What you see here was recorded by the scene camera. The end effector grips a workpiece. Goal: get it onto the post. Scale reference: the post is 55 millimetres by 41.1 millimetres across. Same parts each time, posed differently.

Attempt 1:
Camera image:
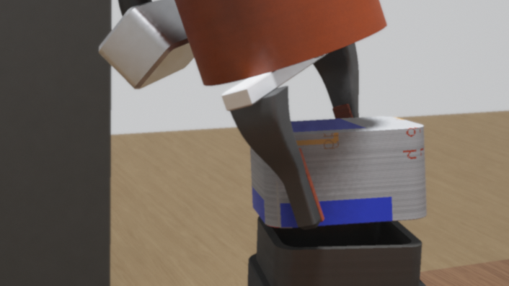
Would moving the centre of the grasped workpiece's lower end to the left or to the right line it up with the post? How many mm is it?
1 mm right
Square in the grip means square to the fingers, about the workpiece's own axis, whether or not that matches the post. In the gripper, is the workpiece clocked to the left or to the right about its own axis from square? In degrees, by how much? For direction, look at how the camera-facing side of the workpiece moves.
32 degrees right
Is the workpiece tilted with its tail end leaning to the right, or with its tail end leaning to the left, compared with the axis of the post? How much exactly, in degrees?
5 degrees left
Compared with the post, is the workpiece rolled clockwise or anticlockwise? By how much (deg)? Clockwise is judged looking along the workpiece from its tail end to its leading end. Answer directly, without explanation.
2 degrees clockwise
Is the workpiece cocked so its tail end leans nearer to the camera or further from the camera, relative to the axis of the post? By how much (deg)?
5 degrees further

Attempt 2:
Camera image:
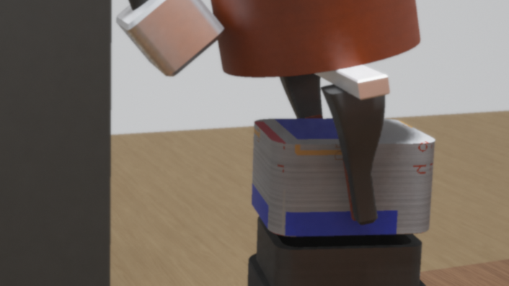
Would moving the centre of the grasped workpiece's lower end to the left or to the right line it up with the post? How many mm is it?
0 mm
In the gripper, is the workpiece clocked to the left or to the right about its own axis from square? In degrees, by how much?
0 degrees
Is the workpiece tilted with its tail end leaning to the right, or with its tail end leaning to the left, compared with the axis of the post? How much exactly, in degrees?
0 degrees
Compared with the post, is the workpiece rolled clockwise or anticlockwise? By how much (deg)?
0 degrees
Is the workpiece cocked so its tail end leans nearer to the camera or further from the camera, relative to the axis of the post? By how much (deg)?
0 degrees
